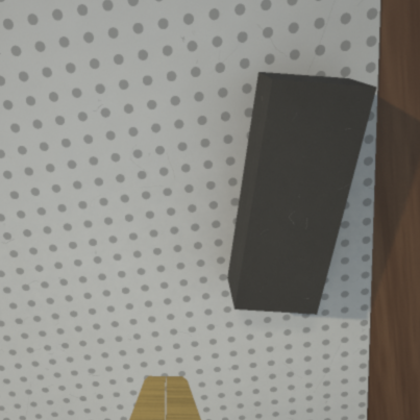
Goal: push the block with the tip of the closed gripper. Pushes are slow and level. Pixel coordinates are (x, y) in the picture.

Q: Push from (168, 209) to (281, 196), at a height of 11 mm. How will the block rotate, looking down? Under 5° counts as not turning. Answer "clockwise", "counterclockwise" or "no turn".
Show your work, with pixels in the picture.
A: In the picture, it goes mostly right.
The center of mass is at (289, 199). Projected to the push's height, it's at (286, 195).
The push's line passes through the center of mass.
Pushing right, through the center of mass, slides it with almost no turn.
Answer: no turn
